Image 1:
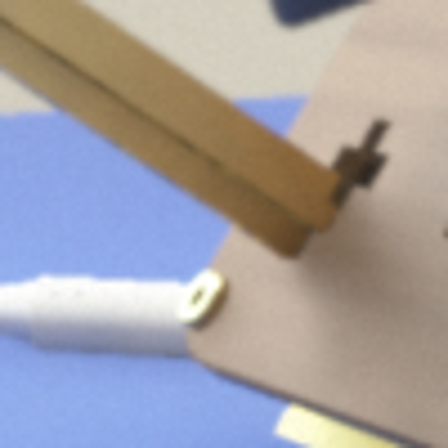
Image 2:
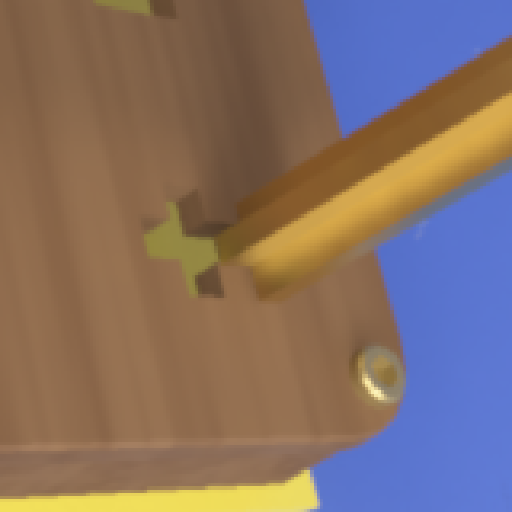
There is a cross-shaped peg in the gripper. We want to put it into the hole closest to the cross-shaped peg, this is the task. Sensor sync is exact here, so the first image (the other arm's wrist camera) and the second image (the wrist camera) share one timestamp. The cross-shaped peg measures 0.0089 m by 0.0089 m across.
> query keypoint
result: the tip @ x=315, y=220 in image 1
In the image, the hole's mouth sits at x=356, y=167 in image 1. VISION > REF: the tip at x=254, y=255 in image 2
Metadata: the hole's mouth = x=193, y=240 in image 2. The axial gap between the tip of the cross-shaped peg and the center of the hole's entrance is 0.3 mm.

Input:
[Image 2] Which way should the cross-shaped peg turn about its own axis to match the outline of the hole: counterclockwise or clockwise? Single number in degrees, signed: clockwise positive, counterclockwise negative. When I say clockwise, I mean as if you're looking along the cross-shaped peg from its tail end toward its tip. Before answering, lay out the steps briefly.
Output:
Across its tip, its midline runs from x=243, y=212 to x=264, y=298
Matched to the hole, that would run from x=244, y=212 to x=263, y=298
So it's rolled about 2° counterclockwise
Answer: 2

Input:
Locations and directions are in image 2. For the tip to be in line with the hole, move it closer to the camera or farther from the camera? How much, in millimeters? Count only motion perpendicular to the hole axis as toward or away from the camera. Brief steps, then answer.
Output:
Image 2: tip at x=254, y=255, hole at x=193, y=240
Image 1: tip at x=315, y=220, hole at x=356, y=167
Let g be the gap along the axis, d the offset away from image 2's camera, and s the offset downward in image 2
s ≈ 3.9 mm
In image 2 it looks 3.3 mm out along the axis: 0.75 g + 0.66 d - 0.01 s = 3.3
In image 1 it looks 0.3 mm out along the axis: 0.91 g - 0.26 d + 0.33 s = 0.3
Solving: g = 0.3 mm, d = 4.7 mm
Answer: 4.7 mm closer

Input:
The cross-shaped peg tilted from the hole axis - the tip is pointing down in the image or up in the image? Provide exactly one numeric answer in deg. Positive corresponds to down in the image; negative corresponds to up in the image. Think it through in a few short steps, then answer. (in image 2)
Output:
Tip at x=254, y=255
20 mm back along its center line: x=422, y=155
If it were straight, that would be at x=417, y=146
The difference has a component of 10.1 px down in the image
At about 12.39 px/mm, that's 10.1 / 12.39 = 0.8 mm
Its tail end leans asin(0.8 / 20) = 2° that way, so its tip points up in the image
Answer: -2
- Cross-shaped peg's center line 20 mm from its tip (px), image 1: x=144, y=105
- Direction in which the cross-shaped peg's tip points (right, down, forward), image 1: [0.77, 0.58, 0.28]
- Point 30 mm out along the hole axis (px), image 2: x=447, y=67
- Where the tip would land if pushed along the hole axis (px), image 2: x=251, y=256
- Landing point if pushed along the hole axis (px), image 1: x=318, y=222

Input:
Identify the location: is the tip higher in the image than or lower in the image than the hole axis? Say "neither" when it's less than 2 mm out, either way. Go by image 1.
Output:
Lower

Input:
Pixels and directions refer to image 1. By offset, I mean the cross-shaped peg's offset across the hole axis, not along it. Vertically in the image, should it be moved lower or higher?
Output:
Higher
